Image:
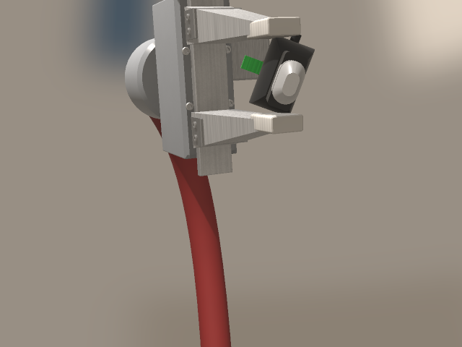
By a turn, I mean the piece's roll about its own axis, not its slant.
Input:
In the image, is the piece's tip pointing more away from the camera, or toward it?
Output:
toward
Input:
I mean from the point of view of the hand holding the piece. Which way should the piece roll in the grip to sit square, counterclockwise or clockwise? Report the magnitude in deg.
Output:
clockwise, 23°
